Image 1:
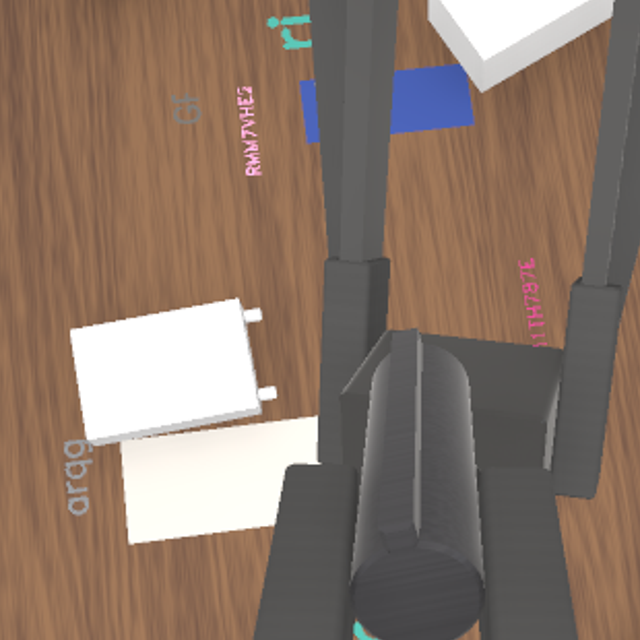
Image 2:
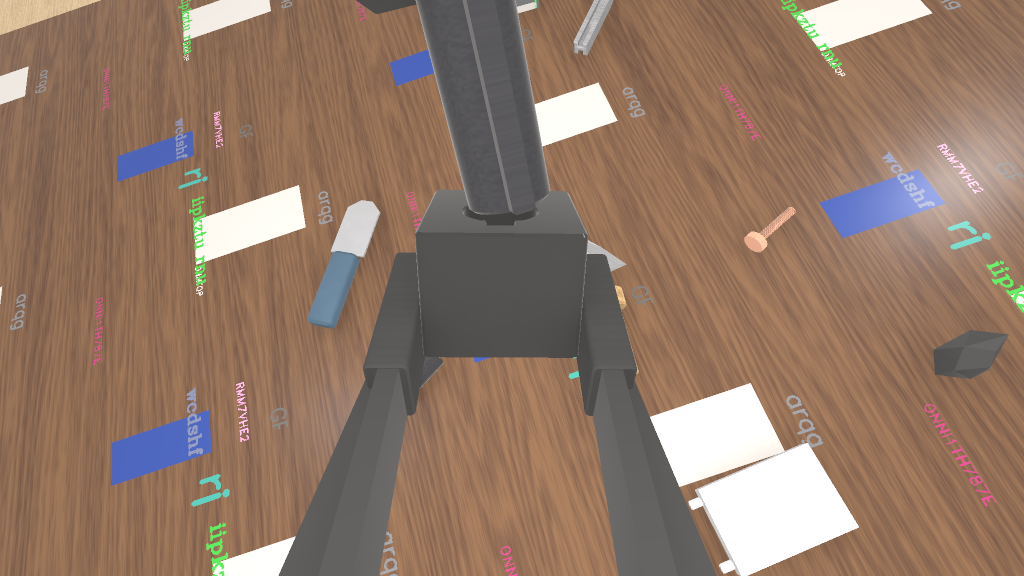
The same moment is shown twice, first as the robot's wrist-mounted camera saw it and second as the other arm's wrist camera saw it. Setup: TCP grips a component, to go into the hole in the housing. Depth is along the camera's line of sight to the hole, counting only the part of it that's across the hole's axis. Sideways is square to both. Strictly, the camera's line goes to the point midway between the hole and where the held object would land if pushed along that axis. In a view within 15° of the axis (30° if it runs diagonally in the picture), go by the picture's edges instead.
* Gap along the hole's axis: 9.4 mm
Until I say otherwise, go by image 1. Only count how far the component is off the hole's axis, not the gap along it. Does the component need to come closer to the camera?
No.
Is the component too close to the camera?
Yes.
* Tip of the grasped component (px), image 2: (510, 201)
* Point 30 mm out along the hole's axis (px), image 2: (501, 80)
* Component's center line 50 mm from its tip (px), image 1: (418, 559)
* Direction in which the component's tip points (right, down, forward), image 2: [0.21, 0.88, 0.42]
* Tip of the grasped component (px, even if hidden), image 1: (420, 387)
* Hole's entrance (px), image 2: (500, 210)
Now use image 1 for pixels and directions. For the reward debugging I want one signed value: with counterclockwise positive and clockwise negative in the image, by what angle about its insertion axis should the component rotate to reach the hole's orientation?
-14.2°
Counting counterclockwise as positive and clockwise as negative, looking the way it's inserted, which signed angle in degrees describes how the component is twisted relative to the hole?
14.2°
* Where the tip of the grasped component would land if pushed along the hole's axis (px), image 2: (509, 246)
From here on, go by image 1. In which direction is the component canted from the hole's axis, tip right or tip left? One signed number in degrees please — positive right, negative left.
-12.1
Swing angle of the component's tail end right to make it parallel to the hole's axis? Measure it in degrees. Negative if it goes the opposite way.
-12.1
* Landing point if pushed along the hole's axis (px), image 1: (432, 364)
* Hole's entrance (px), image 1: (440, 493)
